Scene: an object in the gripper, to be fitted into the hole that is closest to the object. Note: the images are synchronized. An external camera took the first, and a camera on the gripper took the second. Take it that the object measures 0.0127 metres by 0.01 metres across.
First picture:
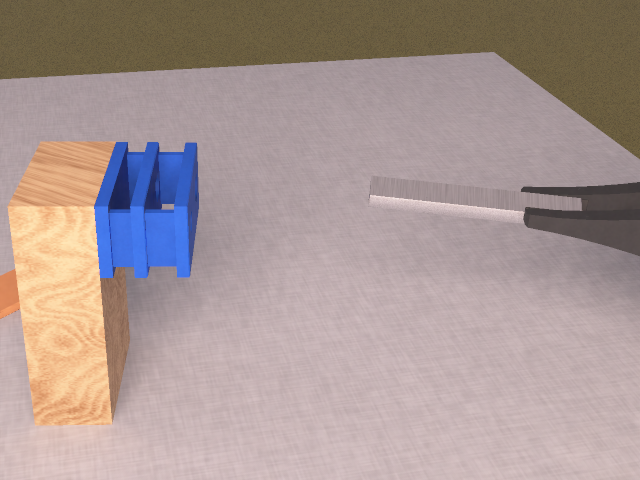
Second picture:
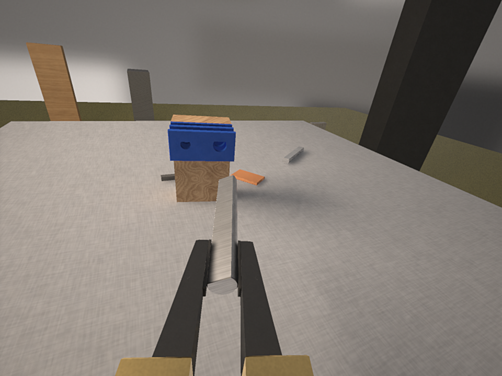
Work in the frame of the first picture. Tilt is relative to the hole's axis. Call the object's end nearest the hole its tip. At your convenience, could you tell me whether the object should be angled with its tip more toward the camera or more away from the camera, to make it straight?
Toward
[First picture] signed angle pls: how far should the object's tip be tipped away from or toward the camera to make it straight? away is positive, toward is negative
-6°
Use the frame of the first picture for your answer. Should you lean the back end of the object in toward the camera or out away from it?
away
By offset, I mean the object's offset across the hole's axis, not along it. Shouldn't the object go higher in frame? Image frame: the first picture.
Yes
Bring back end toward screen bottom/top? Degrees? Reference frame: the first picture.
Toward screen top, 6°
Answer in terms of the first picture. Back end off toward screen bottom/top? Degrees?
Toward screen bottom, 6°
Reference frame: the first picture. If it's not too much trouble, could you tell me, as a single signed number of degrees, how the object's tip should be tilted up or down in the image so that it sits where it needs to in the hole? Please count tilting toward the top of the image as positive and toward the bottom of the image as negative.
-6°
